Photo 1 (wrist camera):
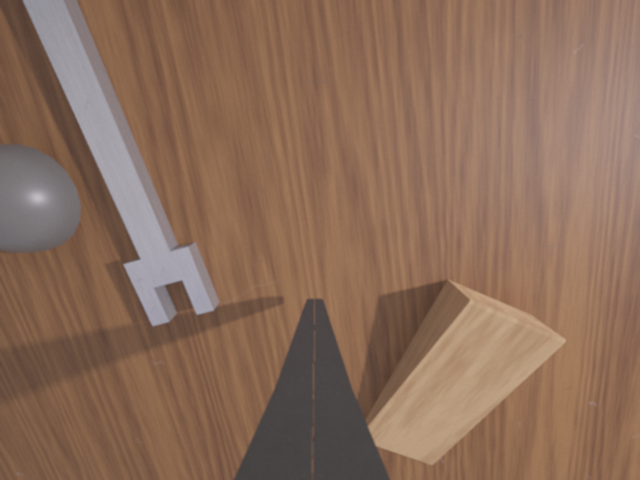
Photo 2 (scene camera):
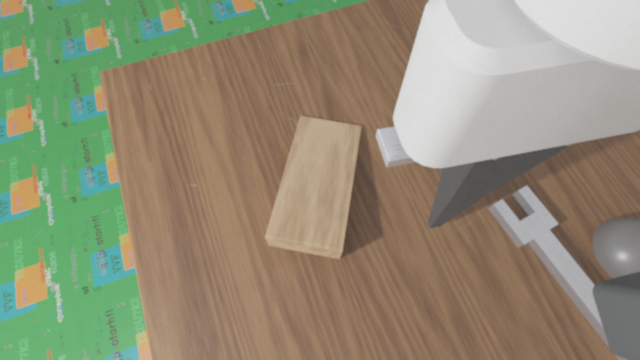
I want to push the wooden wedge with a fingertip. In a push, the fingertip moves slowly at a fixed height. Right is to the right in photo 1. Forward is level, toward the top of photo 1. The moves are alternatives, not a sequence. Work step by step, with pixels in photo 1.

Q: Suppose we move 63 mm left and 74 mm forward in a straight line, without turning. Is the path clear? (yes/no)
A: Path of the gripper's tip: (314, 301) to (173, 151)
Height above the table: 13 mm to 13 mm
Nothing is in the way.
Answer: yes

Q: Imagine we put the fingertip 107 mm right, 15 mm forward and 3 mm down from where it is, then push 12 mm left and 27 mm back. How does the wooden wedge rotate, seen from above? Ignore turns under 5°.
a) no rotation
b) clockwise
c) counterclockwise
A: Center of mass: (457, 368)
Path: (522, 271) to (491, 318)
The line of the push goes through the center of mass.
That leaves almost no lever to turn it.
Answer: a

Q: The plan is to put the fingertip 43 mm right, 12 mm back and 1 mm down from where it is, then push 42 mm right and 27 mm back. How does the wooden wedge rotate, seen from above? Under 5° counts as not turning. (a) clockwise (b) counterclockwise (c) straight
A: Center of mass: (457, 368)
Path: (395, 320) to (467, 363)
Looking along the push, its line passes 6 mm left of the center of mass.
Pushing on the left turns it clockwise.
Answer: a

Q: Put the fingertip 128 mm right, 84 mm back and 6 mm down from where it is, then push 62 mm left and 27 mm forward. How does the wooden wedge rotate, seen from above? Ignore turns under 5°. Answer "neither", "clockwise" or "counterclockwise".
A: Center of mass: (457, 368)
Path: (522, 420) to (427, 384)
Looking along the push, its line passes 18 mm left of the center of mass.
Pushing on the left turns it clockwise.
Answer: clockwise

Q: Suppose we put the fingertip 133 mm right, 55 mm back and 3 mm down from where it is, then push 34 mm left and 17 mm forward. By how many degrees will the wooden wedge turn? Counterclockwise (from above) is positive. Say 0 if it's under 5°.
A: Center of mass: (457, 368)
Path: (543, 384) to (489, 359)
Looking along the push, its line passes 13 mm right of the center of mass.
Pushing on the right turns it counterclockwise.
Answer: 13
